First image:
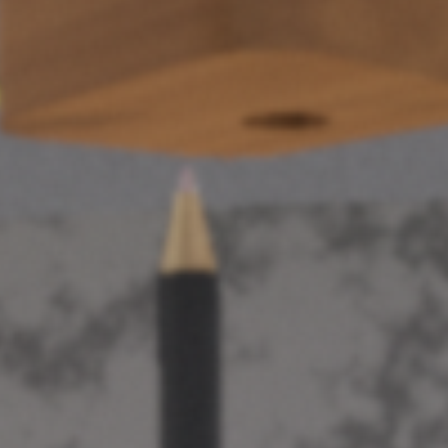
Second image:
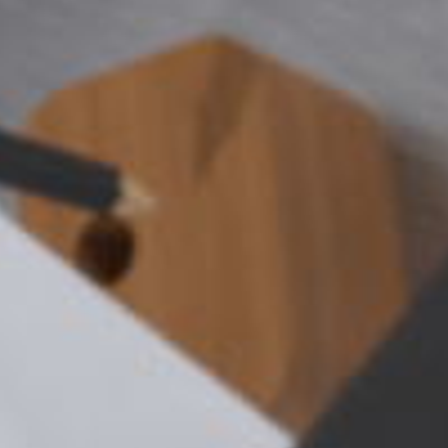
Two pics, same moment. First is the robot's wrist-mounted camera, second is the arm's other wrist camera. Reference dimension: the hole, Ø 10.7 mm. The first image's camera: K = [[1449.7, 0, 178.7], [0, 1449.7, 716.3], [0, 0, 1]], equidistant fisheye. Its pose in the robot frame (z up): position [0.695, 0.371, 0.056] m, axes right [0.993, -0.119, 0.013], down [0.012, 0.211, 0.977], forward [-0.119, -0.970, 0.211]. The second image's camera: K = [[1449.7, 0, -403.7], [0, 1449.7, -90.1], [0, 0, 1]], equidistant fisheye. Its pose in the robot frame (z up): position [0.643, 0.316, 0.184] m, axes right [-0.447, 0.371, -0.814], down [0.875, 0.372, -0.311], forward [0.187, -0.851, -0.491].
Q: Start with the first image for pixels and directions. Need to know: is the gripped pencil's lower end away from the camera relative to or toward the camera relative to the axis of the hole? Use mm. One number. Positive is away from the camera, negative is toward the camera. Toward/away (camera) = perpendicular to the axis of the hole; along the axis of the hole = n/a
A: -7.3
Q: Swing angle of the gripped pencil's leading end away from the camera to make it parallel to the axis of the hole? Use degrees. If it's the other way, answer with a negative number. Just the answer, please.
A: 0.0
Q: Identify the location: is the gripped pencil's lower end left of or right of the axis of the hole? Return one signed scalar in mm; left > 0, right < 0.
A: 11.3
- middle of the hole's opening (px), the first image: [286, 121]
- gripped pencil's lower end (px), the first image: [187, 167]
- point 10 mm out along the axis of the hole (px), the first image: [287, 204]
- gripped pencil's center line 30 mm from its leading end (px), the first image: [190, 433]
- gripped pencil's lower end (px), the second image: [156, 206]
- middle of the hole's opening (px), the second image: [104, 250]
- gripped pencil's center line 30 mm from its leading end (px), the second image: [11, 161]
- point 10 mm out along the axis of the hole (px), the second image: [61, 239]
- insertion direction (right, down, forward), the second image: [0.81, 0.31, 0.49]
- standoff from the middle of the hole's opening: 6.7 mm
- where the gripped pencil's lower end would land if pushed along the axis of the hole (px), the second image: [184, 215]
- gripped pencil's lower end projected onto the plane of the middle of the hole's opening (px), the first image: [186, 109]
